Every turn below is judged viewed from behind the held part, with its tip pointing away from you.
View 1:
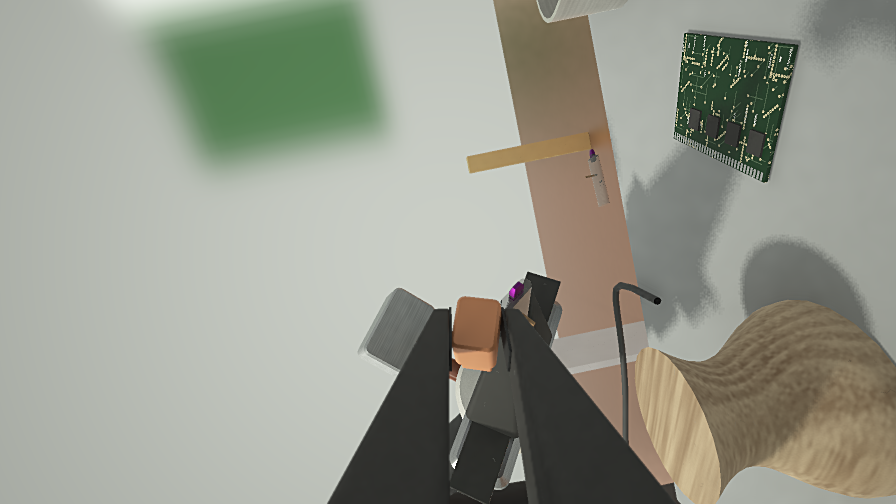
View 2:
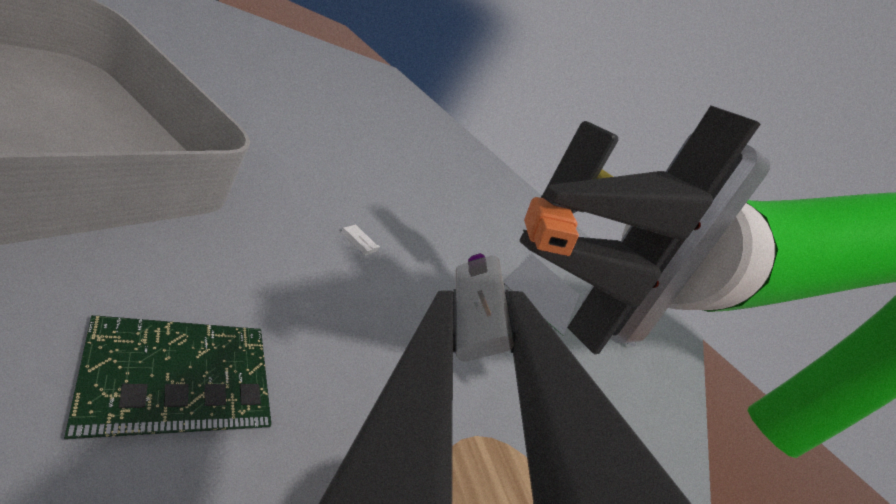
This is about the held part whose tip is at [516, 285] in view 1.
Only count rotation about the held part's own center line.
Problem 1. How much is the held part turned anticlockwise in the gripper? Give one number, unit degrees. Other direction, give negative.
+20.2
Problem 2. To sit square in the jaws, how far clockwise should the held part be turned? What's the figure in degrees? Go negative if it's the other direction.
+20.2
